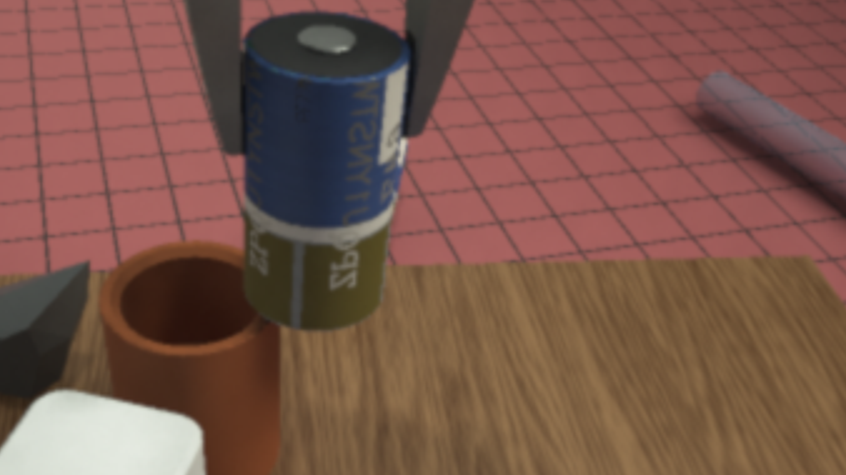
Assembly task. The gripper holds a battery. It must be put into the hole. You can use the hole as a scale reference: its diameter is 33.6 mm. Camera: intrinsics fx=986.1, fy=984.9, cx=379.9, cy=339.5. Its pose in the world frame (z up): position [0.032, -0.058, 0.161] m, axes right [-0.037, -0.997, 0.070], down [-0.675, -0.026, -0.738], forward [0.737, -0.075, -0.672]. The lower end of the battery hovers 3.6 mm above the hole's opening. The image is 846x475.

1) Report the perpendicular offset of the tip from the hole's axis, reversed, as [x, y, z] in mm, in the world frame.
[1.1, 29.3, 0.0]
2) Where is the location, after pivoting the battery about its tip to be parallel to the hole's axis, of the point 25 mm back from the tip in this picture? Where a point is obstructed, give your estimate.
[316, 200]
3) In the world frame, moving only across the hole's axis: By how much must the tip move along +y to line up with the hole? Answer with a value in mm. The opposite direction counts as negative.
29.3
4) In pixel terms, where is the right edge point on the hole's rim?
[261, 291]
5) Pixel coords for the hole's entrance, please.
[190, 293]
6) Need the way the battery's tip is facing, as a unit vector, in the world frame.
[-0.03, 0.02, -1.00]
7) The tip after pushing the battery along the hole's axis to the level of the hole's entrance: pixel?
[313, 299]
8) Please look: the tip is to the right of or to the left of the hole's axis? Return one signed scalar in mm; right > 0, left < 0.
29.1
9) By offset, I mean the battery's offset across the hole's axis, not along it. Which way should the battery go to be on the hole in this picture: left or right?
left
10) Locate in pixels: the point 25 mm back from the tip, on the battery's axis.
[319, 198]
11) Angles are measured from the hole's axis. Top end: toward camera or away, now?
away
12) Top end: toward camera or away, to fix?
toward
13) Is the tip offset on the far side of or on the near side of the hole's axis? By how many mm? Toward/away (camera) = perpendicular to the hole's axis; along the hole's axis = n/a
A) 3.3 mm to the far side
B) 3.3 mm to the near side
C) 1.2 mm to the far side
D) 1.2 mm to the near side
B
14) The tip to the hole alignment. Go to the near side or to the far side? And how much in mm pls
3.3 mm to the far side
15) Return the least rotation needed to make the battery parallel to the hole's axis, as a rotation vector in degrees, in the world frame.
[-1, -2, 0]
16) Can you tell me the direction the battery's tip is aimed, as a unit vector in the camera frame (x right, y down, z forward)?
[-0.09, 0.76, 0.65]
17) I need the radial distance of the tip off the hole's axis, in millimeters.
29.3
